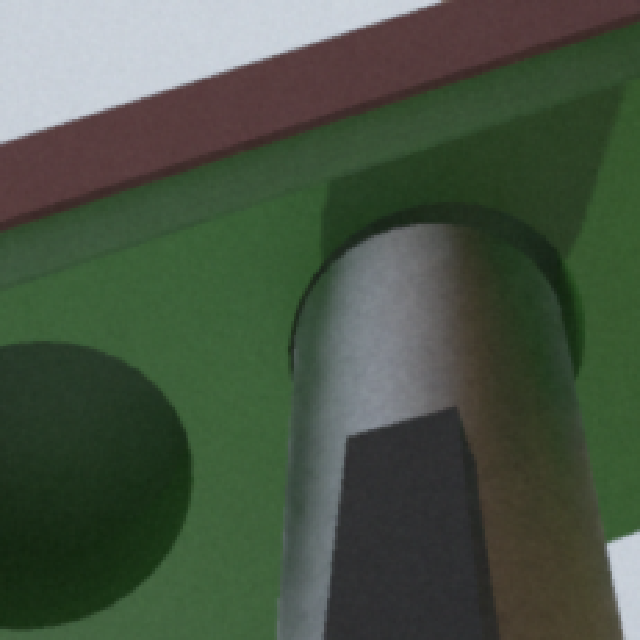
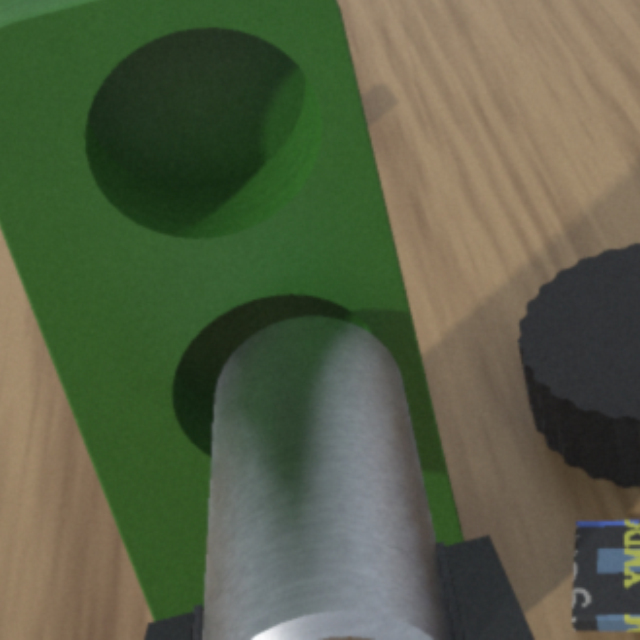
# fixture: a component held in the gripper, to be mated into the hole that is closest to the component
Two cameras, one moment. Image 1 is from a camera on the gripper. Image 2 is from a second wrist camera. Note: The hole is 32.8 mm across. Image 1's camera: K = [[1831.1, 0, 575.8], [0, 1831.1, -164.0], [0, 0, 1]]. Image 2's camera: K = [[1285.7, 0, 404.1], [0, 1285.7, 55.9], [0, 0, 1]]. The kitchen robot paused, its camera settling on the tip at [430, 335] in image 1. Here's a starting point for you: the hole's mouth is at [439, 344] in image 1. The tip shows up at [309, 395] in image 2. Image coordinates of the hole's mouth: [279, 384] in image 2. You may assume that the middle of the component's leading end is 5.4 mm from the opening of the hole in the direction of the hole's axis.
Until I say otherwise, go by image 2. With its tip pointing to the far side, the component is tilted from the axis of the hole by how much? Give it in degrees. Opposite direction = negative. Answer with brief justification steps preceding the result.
Tip at [309, 395]
30 mm back along its center line: [319, 521]
If it were straight, that would be at [346, 538]
The difference has a component of 22.7 px to the near side
At about 5.85 px/mm, that's 22.7 / 5.85 = 3.9 mm
Its rear end leans asin(3.9 / 30) = 7° that way, so its tip points to the far side
=> 7
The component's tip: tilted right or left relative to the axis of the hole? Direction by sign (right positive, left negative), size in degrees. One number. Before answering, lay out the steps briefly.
Tip at [309, 395]
30 mm back along its center line: [319, 521]
If it were straight, that would be at [346, 538]
The difference has a component of 22.5 px left
At about 7.82 px/mm, that's 22.5 / 7.82 = 2.9 mm
Its rear end leans asin(2.9 / 30) = 6° that way, so its tip points right
=> 6
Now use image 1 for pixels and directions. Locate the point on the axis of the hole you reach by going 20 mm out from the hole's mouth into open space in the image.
[468, 432]
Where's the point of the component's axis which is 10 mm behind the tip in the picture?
[433, 389]
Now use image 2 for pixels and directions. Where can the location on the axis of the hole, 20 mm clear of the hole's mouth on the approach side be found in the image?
[299, 472]
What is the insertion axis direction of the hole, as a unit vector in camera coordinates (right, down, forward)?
[-0.23, -0.39, 0.89]
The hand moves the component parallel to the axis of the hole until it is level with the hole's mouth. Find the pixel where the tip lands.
[303, 373]
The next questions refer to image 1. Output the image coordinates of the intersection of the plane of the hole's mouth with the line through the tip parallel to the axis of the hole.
[423, 314]
